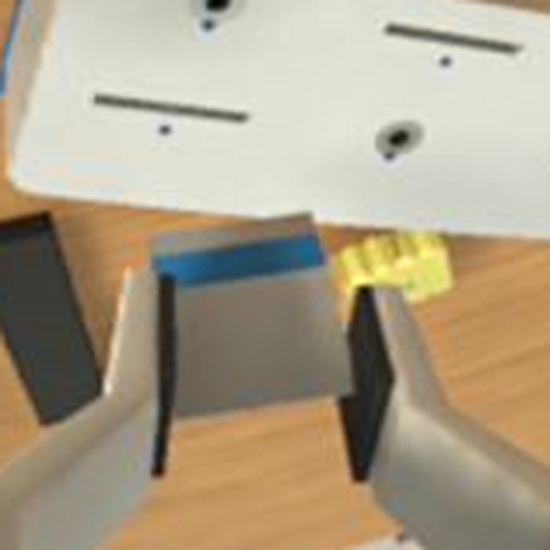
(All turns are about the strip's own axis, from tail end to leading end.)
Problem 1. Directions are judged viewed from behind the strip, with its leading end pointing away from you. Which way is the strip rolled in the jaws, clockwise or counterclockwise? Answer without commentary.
counterclockwise
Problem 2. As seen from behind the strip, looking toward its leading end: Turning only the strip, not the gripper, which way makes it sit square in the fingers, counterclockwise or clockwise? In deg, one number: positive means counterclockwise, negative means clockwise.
-9
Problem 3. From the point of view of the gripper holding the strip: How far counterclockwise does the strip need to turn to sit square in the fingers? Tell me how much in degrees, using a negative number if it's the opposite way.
-9
